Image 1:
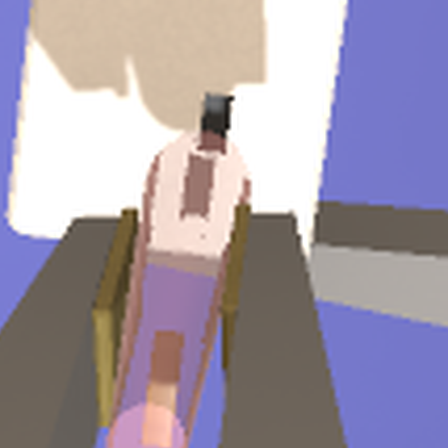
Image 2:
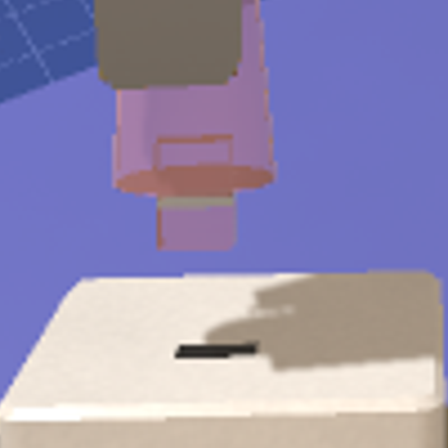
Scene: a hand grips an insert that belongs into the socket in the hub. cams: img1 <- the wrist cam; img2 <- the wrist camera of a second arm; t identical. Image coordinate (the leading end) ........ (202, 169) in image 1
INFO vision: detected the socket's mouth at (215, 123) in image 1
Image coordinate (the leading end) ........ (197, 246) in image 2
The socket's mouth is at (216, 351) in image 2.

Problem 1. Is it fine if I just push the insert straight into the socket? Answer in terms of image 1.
Not yet. Shift the insert 1.2 mm to the near side. Then guide it straight in.
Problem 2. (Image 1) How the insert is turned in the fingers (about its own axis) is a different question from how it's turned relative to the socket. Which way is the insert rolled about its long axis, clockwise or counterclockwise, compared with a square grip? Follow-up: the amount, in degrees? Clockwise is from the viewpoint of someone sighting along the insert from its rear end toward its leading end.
Clockwise, 9°
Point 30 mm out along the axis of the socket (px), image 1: (187, 279)
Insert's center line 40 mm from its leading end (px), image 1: (151, 421)
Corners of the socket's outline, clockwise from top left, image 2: (178, 345), (258, 343), (255, 356), (173, 358)
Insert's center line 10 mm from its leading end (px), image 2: (193, 110)
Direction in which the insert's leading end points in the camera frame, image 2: [0.02, 0.99, 0.11]
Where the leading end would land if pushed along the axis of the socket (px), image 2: (201, 349)
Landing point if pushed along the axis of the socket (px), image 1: (208, 134)
